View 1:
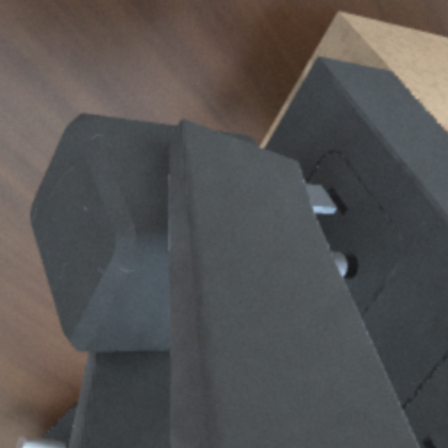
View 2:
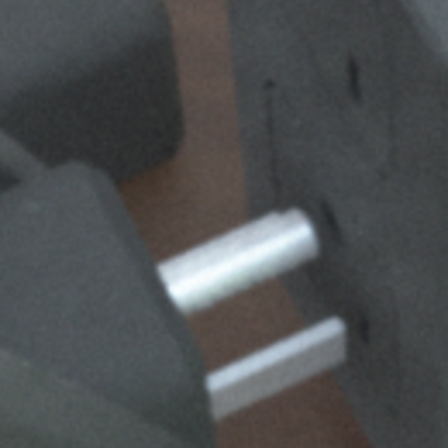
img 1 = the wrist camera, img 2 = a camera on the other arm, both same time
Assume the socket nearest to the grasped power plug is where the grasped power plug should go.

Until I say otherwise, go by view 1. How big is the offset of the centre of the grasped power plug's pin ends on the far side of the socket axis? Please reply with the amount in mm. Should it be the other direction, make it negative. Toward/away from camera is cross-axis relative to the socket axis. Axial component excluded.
0.0
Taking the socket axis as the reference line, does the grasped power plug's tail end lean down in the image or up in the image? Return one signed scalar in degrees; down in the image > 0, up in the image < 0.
0
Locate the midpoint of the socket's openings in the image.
[334, 242]
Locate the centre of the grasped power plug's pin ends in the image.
[325, 242]
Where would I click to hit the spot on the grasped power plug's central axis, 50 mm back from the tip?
[88, 227]
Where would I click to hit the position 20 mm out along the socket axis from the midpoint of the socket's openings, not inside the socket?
[250, 237]
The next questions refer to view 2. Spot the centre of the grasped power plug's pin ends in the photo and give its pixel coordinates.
[312, 259]
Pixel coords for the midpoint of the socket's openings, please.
[333, 250]
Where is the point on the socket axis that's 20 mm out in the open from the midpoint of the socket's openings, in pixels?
[142, 336]
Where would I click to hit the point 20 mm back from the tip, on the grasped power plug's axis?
[121, 347]
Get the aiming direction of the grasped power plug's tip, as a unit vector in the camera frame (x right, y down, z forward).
[0.89, -0.40, 0.21]
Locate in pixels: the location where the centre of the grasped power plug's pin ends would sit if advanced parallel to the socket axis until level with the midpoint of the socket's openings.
[333, 250]
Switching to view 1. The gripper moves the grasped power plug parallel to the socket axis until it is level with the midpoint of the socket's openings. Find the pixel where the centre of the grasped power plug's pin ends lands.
[334, 243]
